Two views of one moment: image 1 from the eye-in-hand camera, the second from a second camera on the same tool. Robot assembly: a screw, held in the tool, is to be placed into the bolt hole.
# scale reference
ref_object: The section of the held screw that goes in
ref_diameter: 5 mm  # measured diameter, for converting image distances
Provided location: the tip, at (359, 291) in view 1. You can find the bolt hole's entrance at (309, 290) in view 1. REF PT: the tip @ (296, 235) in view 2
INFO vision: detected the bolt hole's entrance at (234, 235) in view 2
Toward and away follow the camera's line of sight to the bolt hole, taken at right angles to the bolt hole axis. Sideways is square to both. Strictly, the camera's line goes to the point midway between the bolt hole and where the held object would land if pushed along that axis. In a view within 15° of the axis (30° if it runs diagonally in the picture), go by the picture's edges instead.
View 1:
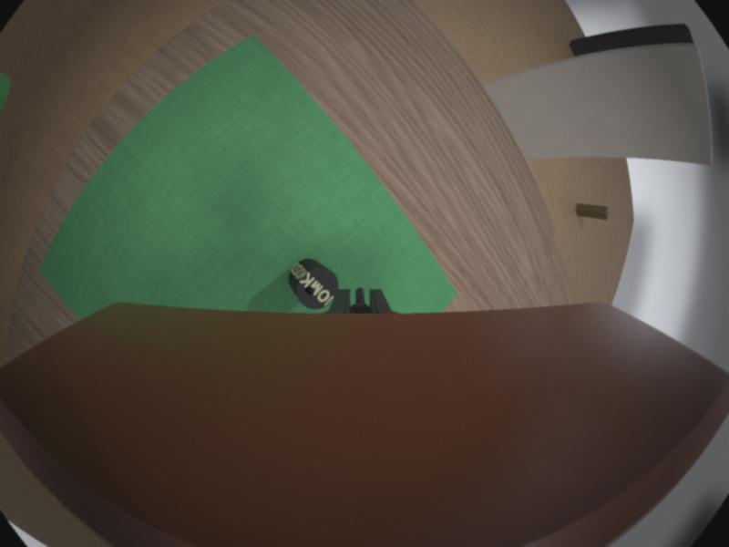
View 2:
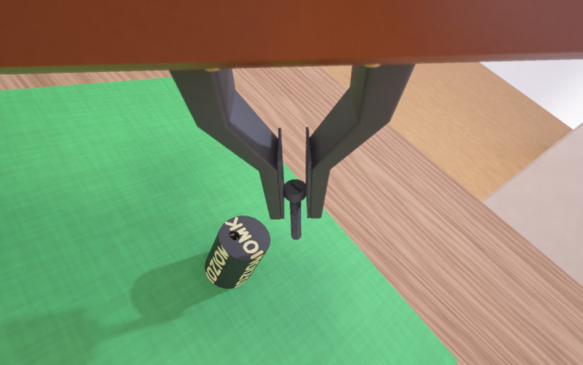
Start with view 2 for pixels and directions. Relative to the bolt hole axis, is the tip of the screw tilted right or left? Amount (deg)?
Right, 21.8 deg
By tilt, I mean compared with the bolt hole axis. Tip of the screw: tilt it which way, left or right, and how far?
21.8° to the left
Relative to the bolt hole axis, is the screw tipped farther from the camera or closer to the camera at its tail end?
Closer
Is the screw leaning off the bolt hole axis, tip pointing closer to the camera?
No
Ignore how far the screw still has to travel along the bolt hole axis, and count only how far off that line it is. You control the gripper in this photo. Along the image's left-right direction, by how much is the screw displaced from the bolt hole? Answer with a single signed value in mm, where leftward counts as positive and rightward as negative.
-24.7 mm
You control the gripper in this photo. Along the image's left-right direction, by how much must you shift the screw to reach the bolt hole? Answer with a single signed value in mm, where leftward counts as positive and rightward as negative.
+24.7 mm
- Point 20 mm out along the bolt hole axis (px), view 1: (318, 301)
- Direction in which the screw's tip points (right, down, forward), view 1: [0.00, -0.24, 0.97]
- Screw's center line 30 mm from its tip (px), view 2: (295, 193)
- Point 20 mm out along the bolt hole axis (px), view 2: (247, 210)
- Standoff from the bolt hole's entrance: 11.0 mm
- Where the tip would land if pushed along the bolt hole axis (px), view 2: (287, 247)
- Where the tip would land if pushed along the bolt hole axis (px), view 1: (352, 286)
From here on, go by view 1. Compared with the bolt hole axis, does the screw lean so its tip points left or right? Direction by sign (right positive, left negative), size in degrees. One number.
24.2
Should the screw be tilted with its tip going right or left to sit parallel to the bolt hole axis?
Left
